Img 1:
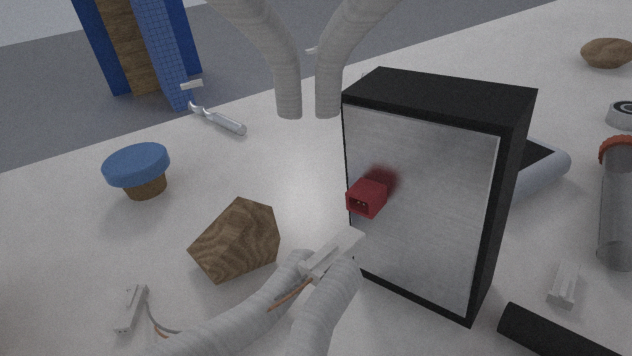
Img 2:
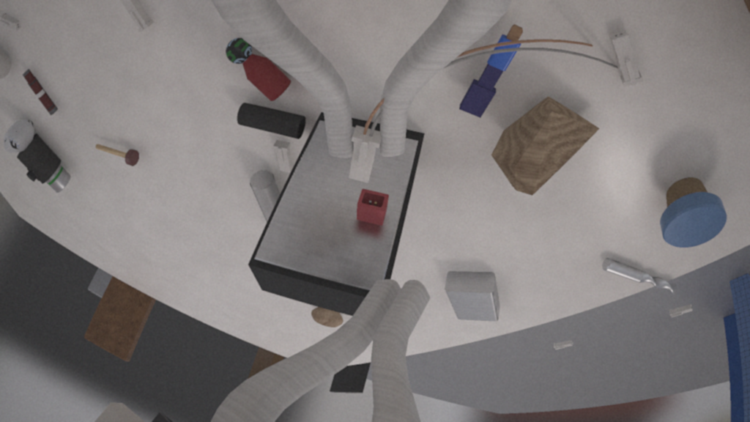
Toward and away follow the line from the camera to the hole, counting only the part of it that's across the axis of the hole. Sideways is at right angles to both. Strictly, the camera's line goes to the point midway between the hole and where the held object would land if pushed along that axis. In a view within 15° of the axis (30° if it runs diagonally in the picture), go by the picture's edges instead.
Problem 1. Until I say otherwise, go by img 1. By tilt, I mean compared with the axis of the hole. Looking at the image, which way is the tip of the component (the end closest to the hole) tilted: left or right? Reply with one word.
right
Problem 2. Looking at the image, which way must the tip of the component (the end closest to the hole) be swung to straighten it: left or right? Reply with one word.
left
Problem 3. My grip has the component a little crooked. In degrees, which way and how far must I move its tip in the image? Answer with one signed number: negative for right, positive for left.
6°
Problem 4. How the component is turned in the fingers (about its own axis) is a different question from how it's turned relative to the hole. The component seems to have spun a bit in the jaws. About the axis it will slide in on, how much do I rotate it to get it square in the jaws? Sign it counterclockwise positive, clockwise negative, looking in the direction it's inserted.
15°
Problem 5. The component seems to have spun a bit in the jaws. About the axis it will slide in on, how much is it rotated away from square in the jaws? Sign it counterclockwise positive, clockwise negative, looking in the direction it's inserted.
-15°
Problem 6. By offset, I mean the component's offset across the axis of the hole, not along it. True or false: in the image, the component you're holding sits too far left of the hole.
False
